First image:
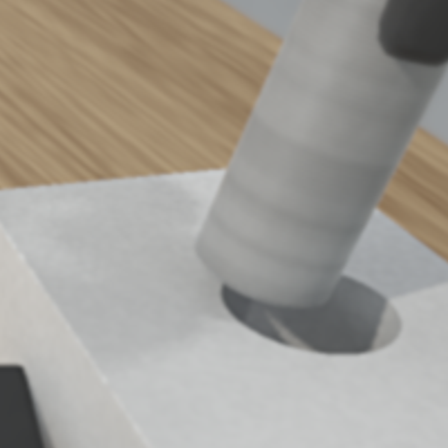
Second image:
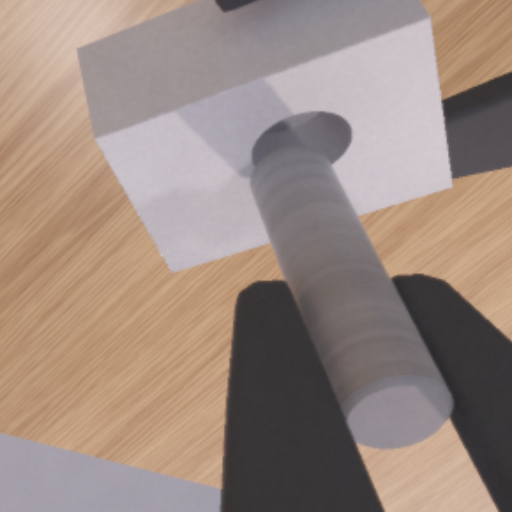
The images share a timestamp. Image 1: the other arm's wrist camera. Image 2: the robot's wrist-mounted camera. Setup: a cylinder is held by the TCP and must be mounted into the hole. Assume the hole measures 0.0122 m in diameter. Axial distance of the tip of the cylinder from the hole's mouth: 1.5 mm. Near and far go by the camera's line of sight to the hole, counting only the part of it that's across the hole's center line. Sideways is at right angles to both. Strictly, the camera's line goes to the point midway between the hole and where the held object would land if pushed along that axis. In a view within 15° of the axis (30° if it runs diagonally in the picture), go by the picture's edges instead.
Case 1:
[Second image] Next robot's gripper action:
Tilt the cylinder's tail end 14° away from the camera, pivoting on its leading end. Shift the cylinder 2.6 mm right and 2.8 mm towards the camera. Then push it straight in.
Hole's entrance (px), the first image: (308, 306)
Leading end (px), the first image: (257, 274)
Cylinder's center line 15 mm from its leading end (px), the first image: (345, 93)
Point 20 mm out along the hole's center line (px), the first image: (367, 51)
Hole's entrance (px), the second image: (301, 146)
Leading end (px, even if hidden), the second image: (289, 176)
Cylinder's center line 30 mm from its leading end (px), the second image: (369, 356)
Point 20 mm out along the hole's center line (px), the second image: (357, 281)
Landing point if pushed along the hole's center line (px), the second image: (286, 167)
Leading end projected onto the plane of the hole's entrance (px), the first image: (253, 292)

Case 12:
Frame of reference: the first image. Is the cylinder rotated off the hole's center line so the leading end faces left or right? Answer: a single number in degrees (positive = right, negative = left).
-12

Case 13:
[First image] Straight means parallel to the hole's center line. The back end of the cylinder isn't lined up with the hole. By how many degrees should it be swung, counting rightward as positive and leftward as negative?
-12°
